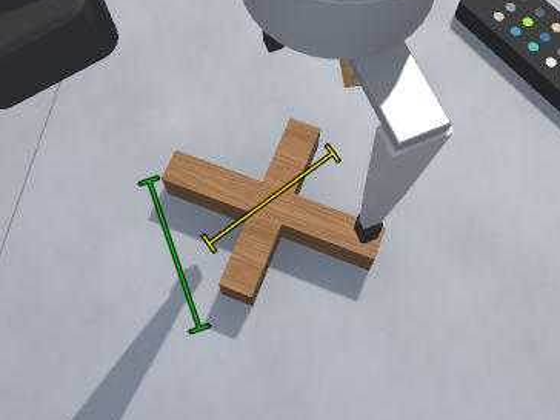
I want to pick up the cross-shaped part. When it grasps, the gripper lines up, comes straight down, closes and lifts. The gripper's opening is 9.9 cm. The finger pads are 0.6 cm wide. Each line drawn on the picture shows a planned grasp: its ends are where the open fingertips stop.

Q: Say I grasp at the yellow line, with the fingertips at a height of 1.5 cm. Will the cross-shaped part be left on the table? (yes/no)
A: no
